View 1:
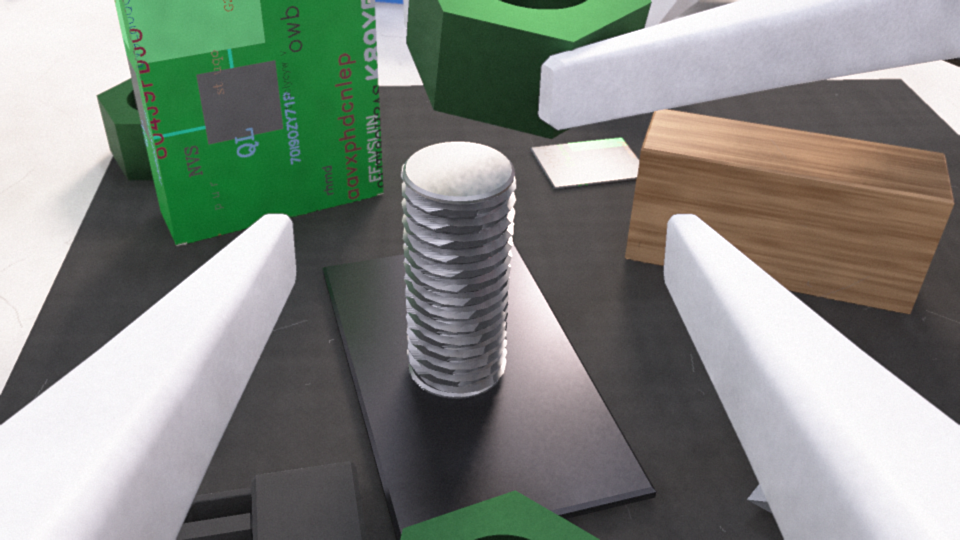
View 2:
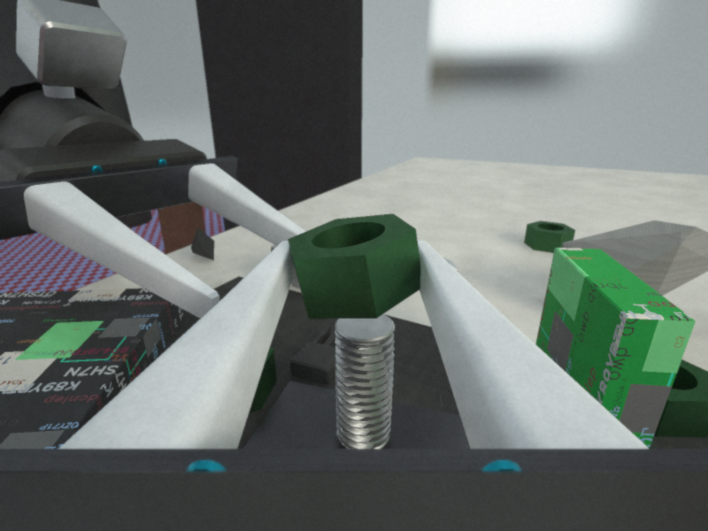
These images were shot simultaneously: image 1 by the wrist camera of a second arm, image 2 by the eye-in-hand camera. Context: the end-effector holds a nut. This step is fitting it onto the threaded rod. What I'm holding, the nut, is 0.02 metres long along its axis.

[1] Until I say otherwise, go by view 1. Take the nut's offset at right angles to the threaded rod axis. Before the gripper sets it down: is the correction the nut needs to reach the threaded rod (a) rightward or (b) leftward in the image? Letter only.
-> b

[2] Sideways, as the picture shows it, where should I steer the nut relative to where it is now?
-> Further left

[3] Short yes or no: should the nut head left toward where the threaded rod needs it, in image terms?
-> Yes

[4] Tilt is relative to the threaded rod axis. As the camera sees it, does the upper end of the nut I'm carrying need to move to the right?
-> No

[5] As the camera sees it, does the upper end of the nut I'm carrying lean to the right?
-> Yes

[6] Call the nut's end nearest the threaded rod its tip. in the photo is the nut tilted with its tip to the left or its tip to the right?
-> left

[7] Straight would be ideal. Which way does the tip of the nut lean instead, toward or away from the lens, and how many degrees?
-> Away from the lens, 9°

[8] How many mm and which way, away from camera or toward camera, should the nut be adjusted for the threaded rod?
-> 4.3 mm toward the camera.
